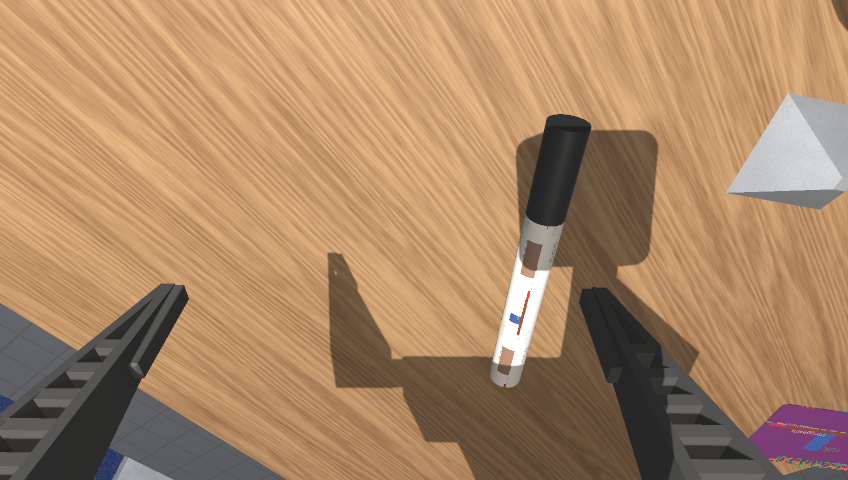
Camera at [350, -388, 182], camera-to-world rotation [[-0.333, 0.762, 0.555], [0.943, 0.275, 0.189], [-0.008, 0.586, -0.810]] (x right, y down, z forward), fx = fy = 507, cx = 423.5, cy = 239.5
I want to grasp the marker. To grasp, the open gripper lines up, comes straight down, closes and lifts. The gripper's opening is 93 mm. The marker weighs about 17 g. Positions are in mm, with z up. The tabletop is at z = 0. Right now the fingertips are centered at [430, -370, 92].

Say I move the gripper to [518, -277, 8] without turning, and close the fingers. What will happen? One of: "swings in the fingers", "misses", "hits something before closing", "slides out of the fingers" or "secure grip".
secure grip

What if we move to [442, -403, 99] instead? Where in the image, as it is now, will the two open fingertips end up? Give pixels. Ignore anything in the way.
[23, 313] and [433, 316]

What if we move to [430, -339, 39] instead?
[345, 208] and [624, 211]

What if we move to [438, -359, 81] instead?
[246, 296] and [592, 299]

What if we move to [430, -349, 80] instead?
[289, 280] and [640, 283]

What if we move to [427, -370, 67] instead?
[223, 224] and [562, 227]

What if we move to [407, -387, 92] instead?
[113, 191] and [565, 195]
